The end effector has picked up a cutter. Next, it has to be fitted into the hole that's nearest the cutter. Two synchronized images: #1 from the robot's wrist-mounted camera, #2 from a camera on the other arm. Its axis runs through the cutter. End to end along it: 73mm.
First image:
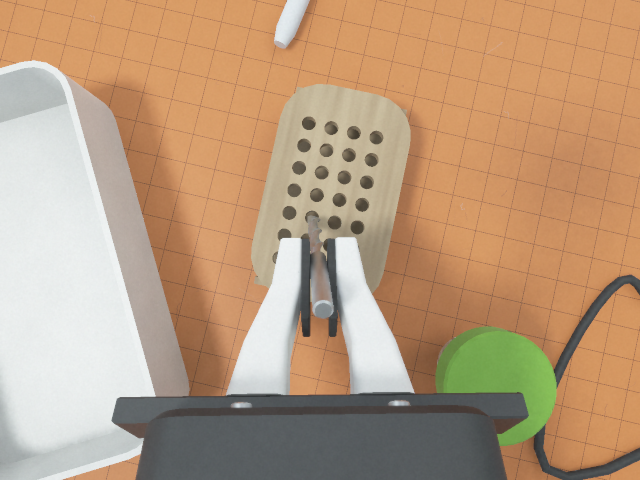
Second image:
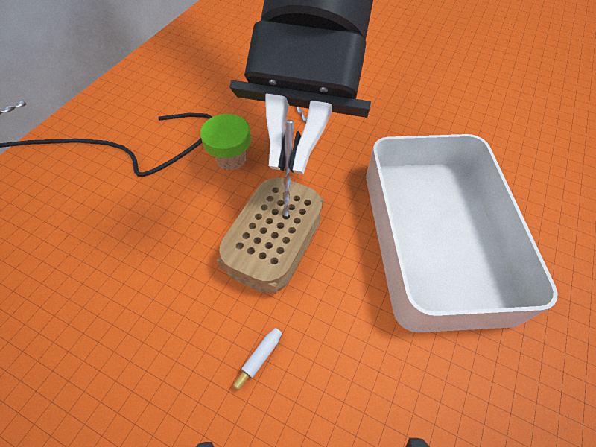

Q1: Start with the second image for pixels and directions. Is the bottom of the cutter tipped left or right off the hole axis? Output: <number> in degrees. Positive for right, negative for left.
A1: -4
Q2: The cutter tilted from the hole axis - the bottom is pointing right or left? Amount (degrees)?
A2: left, 4 degrees
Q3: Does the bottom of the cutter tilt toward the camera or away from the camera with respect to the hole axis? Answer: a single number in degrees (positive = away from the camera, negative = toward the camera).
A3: -23
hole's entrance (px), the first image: (312, 217)
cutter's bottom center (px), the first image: (313, 218)
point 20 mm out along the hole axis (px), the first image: (311, 212)
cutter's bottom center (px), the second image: (285, 214)
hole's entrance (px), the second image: (286, 216)
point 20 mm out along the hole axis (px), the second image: (285, 200)
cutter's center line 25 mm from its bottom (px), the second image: (286, 185)
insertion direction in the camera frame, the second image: [-0.01, 0.54, 0.84]
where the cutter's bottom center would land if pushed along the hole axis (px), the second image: (285, 215)
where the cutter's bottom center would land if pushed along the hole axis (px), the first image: (313, 219)
